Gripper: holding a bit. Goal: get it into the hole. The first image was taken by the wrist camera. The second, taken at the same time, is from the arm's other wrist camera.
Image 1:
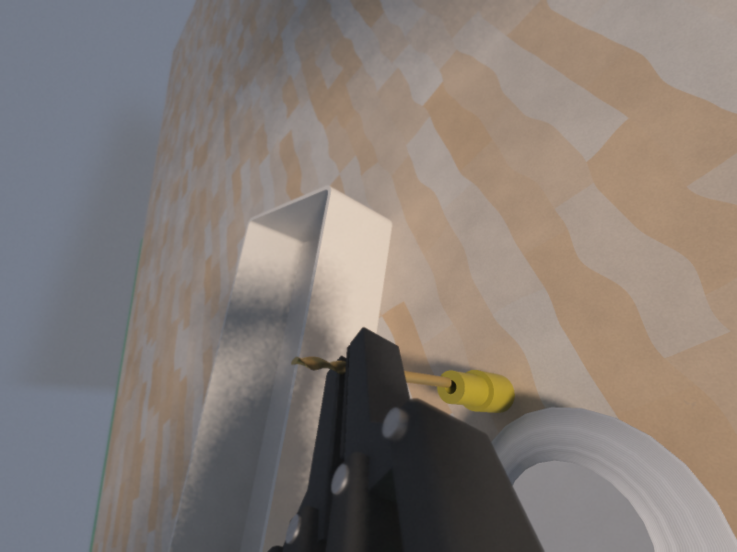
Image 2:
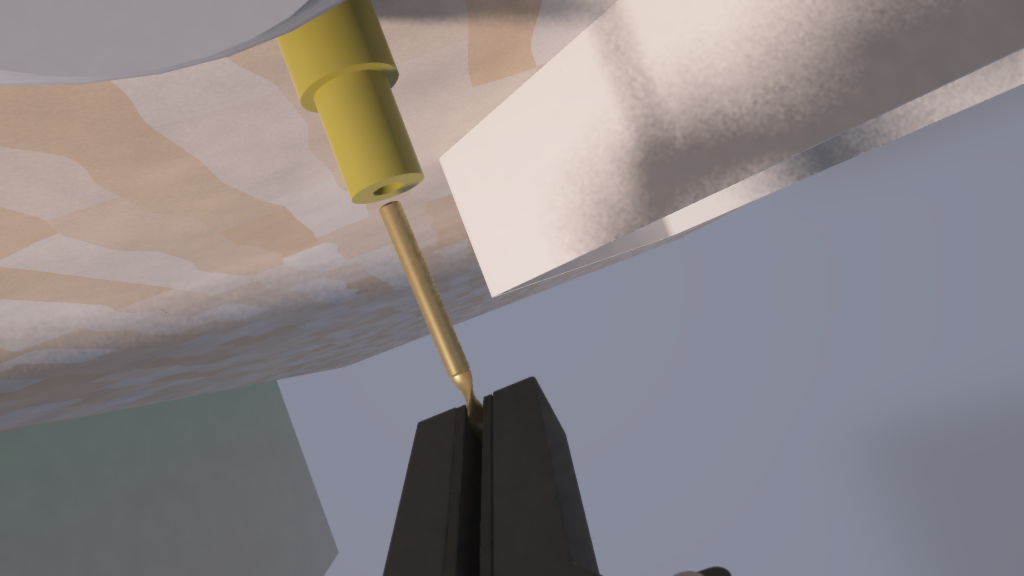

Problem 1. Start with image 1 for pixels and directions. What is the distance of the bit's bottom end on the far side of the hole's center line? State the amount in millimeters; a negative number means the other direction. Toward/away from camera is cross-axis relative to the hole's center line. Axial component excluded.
0

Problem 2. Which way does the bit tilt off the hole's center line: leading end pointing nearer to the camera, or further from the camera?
Nearer
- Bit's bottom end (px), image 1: (448, 382)
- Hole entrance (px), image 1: (450, 386)
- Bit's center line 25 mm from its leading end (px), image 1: (399, 375)
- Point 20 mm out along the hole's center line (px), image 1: (415, 382)
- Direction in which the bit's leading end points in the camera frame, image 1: [0.74, 0.26, 0.63]
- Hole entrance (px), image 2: (388, 188)
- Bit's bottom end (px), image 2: (388, 204)
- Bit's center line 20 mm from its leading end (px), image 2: (439, 323)
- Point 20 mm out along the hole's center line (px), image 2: (434, 310)
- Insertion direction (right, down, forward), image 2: [-0.36, -0.93, 0.06]
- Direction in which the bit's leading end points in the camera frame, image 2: [-0.39, -0.92, 0.04]
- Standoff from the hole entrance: 2 mm
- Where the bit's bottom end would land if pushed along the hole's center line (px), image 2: (384, 192)
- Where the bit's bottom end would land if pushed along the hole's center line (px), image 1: (451, 383)

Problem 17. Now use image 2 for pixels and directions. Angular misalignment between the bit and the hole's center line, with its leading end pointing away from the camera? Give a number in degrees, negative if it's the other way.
-1
